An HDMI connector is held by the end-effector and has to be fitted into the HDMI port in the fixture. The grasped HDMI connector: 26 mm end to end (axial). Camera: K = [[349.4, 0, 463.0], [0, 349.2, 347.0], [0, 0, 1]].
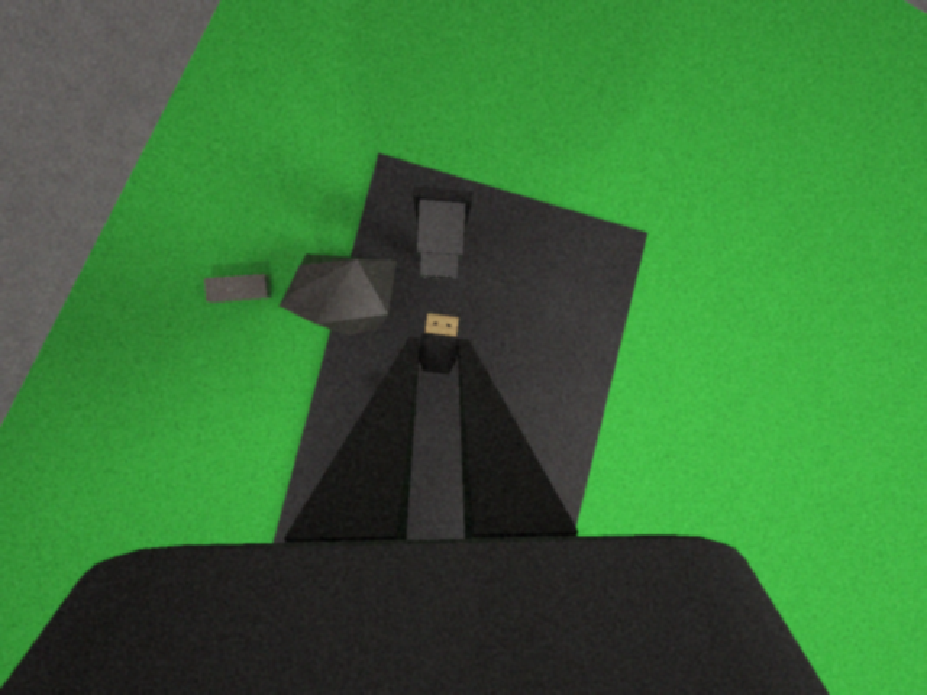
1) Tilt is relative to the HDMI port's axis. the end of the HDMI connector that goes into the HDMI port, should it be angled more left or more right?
left
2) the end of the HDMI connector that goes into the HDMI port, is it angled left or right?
right
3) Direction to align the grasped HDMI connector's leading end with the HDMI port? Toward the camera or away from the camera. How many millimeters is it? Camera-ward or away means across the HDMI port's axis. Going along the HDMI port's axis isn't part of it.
Hard to tell from this view: somewhere between 1.0 mm toward and 13.0 mm away. A closer look or another angle would help.
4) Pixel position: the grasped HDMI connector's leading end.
[443, 315]
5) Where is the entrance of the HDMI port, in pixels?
[438, 277]
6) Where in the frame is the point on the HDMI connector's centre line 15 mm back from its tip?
[438, 348]
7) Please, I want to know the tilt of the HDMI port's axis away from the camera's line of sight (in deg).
77.9 degrees
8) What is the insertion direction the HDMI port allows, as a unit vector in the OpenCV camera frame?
[0.05, -1.00, 0.02]
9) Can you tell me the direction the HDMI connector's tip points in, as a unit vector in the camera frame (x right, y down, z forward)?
[0.13, -0.99, 0.02]
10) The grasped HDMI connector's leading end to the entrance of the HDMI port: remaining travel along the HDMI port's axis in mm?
18.8 mm
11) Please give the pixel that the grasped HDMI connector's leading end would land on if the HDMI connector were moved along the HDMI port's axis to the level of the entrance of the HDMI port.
[445, 275]
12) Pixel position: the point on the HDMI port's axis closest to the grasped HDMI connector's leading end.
[436, 316]
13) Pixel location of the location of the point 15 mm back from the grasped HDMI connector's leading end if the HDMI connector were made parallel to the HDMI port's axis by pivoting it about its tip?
[441, 348]
